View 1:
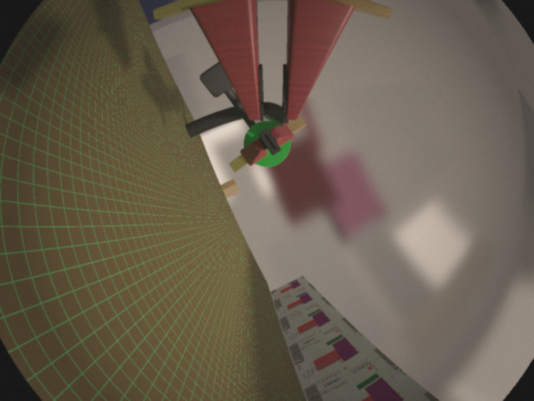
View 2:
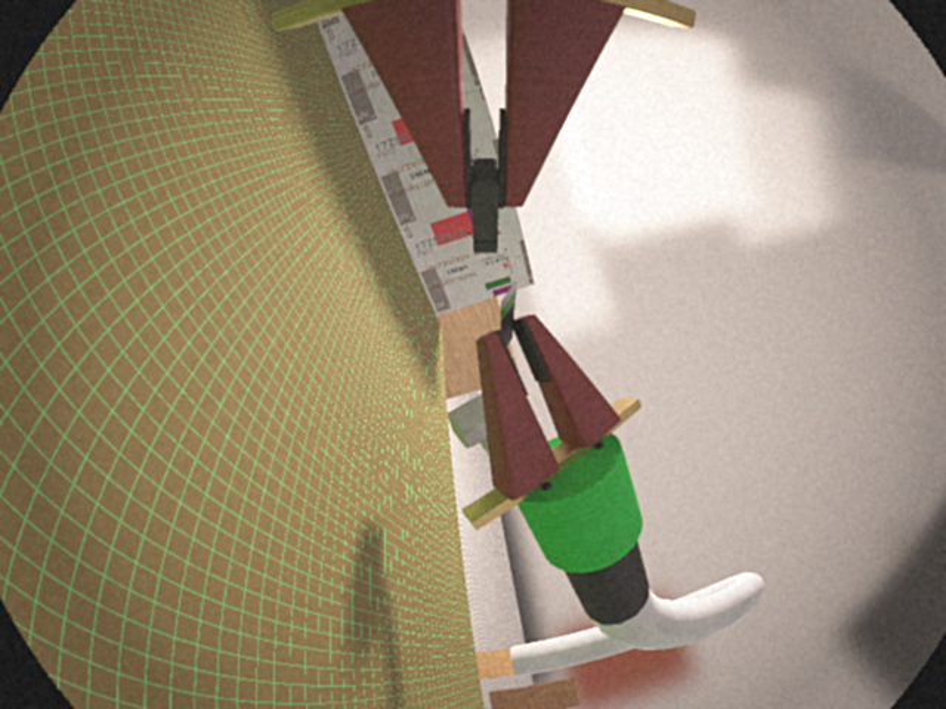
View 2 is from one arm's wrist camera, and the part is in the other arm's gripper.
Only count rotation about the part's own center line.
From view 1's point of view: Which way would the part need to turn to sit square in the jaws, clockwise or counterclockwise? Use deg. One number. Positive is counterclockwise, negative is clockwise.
29

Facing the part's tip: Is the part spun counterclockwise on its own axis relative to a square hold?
Yes

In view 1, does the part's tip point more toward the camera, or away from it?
Away
